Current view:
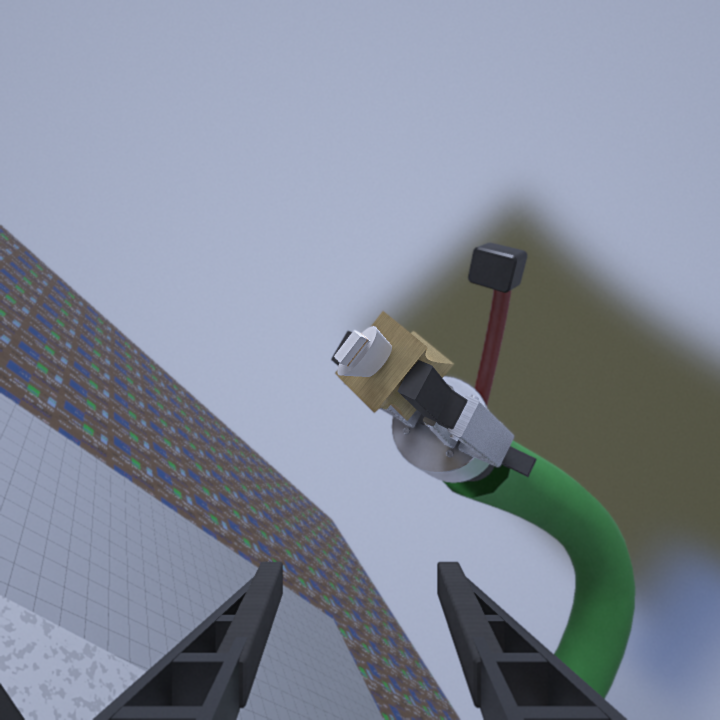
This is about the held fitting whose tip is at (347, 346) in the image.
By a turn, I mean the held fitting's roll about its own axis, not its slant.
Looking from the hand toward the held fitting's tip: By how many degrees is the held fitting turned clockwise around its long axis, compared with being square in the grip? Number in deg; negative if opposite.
-16
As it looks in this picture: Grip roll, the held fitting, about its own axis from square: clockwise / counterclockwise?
clockwise
